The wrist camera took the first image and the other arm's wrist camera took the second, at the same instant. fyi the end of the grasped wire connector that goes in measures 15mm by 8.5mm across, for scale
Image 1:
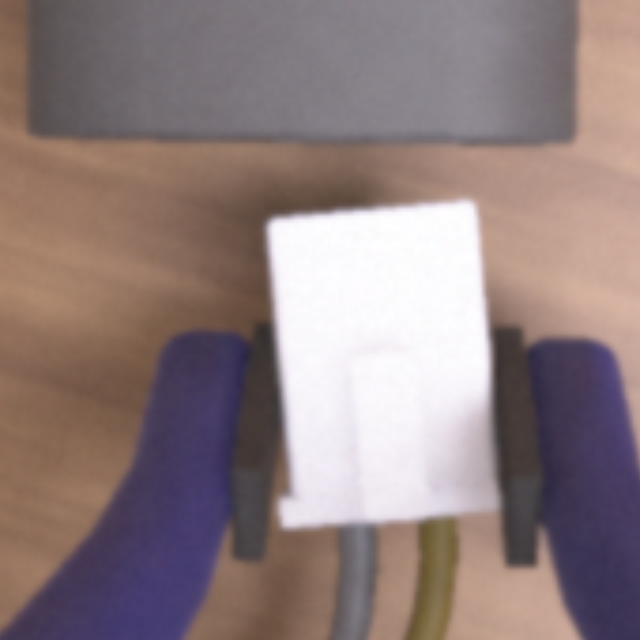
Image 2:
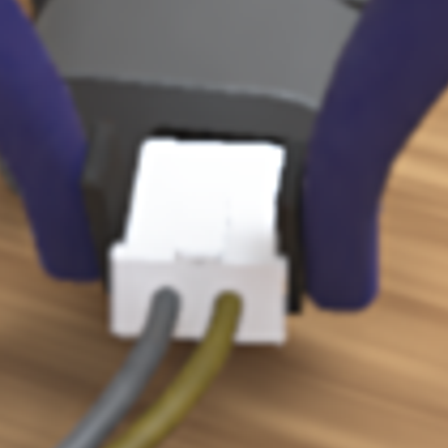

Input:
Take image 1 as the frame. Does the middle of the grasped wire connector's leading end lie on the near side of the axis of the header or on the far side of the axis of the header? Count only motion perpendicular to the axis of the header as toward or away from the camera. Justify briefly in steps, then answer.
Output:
Image 1: leading end at [370, 212], header at [371, 142]
Image 2: leading end at [215, 179], header at [223, 168]
Let g be the gap along the axis, d the offset away from image 1's camera, and s the offset to the right in image 1
s ≈ 0.0 mm
In image 1 it looks 5.2 mm out along the axis: 1.0 g + 0.02 d = 5.2
In image 2 it looks 1.3 mm out along the axis: 0.59 g + 0.79 d - 0.18 s = 1.3
Solving: g = 5.2 mm, d = -2.3 mm
Answer: Near side
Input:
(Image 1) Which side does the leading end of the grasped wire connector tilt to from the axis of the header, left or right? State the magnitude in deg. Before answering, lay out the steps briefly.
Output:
Leading end at [370, 212]
20 mm back along its center line: [394, 482]
If it were straight, that would be at [366, 480]
The difference has a component of 27.9 px right
At about 13.49 px/mm, that's 27.9 / 13.49 = 2.1 mm
Its back end leans asin(2.1 / 20) = 6° that way, so its leading end points left
Answer: Left, 6°
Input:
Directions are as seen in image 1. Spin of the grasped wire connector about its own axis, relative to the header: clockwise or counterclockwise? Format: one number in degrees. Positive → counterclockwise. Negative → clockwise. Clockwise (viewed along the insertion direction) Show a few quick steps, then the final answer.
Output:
Across its leading end, its midline runs from [270, 221] to [472, 203]
Matched to the header, that would run from [270, 221] to [472, 203]
So it's rolled about 0°
Answer: 0
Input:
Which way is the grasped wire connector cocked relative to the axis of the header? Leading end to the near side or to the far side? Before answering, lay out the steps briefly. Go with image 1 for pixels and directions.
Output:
Leading end at [370, 212]
20 mm back along its center line: [394, 482]
If it were straight, that would be at [366, 480]
The difference has a component of 2.8 px to the near side
At about 2.24 px/mm, that's 2.8 / 2.24 = 1.2 mm
Its back end leans asin(1.2 / 20) = 3° that way, so its leading end points to the far side
Answer: Far side
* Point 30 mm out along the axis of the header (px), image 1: [365, 538]
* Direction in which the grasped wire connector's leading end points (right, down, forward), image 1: [-0.09, -1.00, 0.02]
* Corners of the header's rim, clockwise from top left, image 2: [151, 125], [297, 139], [295, 211], [152, 195]
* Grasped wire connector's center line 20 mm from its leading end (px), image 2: [199, 288]
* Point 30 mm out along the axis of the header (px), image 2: [169, 344]
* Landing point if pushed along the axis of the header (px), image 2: [224, 151]
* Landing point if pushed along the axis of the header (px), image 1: [371, 141]
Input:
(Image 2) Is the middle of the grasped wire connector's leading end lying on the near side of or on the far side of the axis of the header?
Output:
Near side
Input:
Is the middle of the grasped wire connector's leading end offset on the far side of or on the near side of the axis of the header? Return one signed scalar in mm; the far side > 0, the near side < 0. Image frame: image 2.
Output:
-2.2
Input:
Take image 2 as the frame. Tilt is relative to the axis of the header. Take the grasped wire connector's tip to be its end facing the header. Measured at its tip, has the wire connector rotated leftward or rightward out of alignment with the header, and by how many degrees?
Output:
Leftward, 5°
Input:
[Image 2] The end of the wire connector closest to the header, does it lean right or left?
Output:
It leans left.
